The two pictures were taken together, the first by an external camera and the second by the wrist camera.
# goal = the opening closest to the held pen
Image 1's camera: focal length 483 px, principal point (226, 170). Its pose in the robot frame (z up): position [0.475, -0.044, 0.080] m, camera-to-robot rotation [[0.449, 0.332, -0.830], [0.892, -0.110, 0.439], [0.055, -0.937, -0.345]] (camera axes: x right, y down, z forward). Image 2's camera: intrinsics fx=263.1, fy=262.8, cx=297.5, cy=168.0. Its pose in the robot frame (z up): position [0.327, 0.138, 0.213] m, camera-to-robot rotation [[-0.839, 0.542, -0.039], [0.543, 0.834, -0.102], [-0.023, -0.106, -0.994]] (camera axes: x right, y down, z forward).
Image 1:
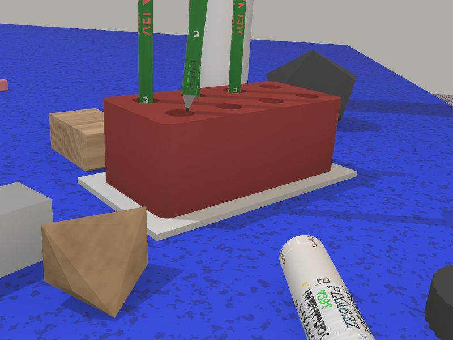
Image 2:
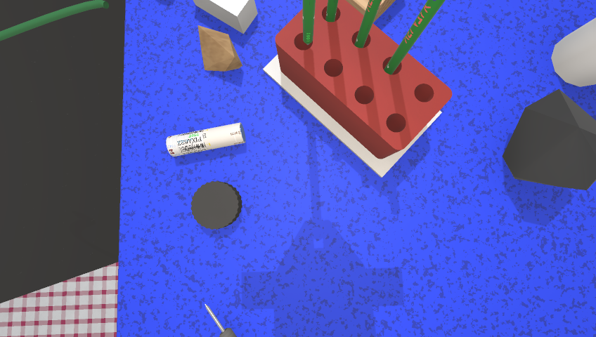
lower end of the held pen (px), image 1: (187, 111)
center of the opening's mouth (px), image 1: (179, 112)
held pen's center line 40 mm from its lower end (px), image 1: (196, 26)
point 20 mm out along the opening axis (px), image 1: (180, 70)
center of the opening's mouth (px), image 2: (303, 41)
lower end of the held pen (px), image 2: (307, 44)
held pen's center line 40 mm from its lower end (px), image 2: (308, 12)
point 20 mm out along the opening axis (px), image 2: (303, 24)
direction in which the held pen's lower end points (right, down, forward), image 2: [0.02, 0.02, 1.00]
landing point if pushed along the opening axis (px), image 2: (307, 44)
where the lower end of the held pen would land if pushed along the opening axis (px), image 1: (187, 111)

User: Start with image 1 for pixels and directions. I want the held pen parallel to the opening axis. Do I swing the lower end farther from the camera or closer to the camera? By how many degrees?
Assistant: closer, 1°

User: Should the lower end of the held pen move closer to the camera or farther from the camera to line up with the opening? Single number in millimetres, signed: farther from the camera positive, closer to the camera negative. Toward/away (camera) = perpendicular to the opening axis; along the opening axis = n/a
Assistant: -2.7

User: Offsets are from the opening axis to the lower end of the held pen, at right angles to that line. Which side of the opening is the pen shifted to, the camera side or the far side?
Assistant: The far side, 2.7 mm.

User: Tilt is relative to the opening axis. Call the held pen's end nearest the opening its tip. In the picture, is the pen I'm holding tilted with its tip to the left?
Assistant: Yes

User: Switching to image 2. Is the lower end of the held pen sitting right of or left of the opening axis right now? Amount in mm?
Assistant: right, 3.3 mm
